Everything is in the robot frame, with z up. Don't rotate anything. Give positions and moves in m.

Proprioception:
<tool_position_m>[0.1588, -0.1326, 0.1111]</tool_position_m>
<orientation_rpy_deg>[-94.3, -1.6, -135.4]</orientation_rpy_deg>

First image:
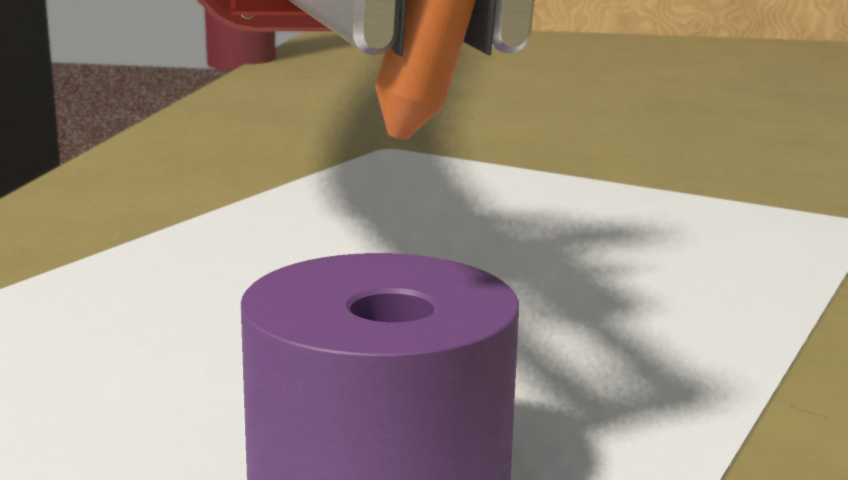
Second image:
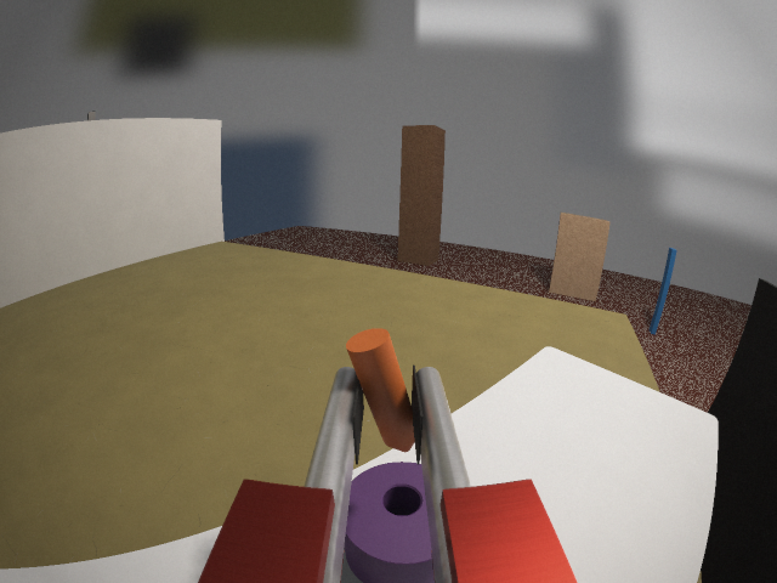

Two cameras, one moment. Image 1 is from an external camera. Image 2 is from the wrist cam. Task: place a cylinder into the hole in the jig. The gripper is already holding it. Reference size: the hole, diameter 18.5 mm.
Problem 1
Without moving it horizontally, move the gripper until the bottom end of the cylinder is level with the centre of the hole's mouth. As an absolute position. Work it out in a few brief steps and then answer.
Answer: Now at [0.1588, -0.1326, 0.1111]
Move by [0.0000, 0.0000, -0.0378]
x: 0.1588 + 0.0000 = 0.1588
y: -0.1326 + 0.0000 = -0.1326
z: 0.1111 - 0.0378 = 0.0733
Answer: [0.1588, -0.1326, 0.0733]

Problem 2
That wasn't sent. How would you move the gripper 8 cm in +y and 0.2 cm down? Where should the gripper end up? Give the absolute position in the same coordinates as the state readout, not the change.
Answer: [0.1588, -0.0526, 0.1091]
